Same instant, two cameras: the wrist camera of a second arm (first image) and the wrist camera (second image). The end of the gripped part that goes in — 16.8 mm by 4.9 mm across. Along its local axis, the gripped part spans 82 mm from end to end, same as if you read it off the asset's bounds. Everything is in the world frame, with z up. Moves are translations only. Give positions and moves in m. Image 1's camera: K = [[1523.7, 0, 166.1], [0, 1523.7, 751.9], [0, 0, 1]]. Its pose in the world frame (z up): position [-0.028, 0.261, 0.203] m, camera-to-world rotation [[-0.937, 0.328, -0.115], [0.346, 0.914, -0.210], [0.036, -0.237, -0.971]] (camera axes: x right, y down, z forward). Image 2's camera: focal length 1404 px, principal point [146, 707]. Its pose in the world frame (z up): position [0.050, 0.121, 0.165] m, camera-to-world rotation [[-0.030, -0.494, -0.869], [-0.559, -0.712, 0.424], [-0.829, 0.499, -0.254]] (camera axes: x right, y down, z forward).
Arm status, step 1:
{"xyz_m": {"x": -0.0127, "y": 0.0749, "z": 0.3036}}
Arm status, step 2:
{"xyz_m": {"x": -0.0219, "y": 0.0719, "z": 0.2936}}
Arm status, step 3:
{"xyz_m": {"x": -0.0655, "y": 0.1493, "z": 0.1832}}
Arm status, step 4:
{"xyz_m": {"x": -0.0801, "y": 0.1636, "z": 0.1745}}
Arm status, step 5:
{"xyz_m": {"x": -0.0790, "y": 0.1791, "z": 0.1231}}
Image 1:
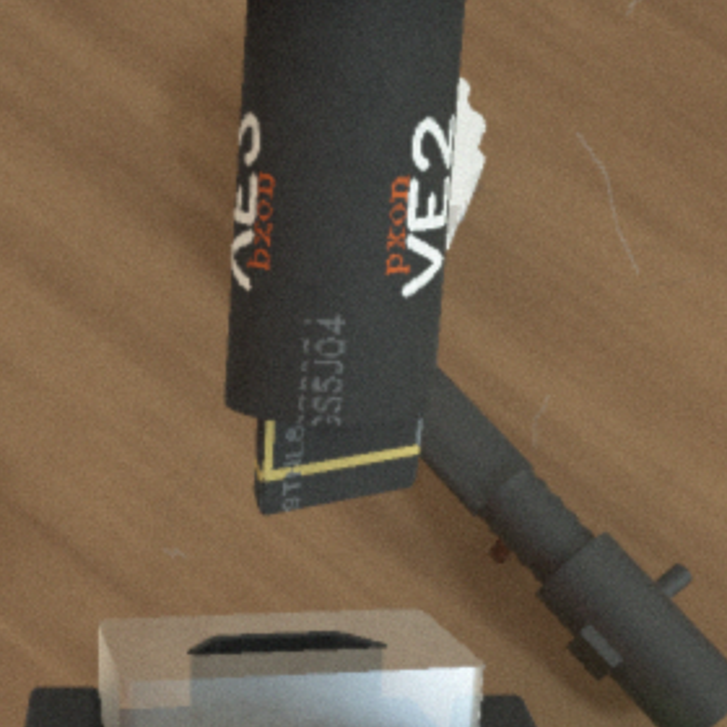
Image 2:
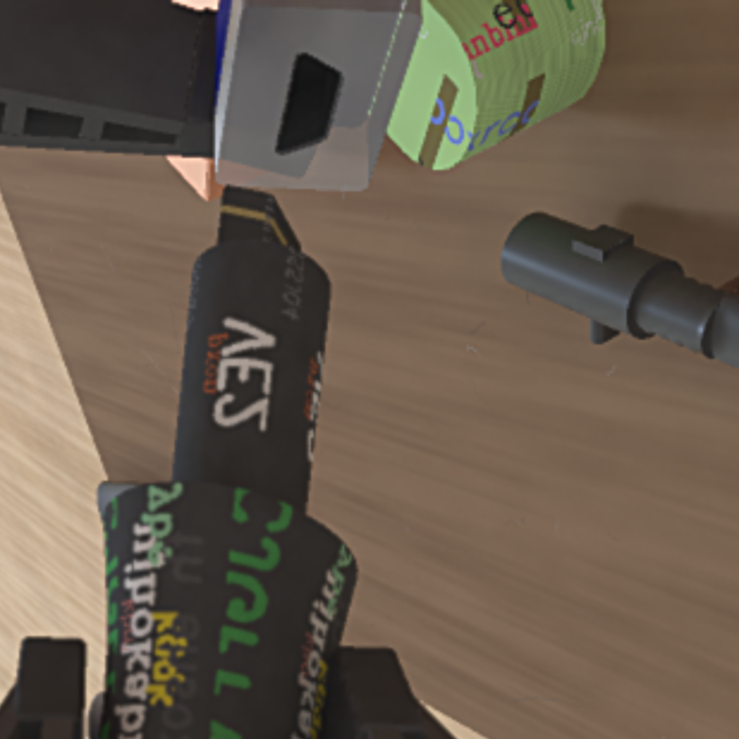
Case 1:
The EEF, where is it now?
{"x": -0.0790, "y": 0.1791, "z": 0.1231}
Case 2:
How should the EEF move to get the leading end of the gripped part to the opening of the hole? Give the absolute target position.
{"x": -0.0737, "y": 0.1870, "z": 0.1116}
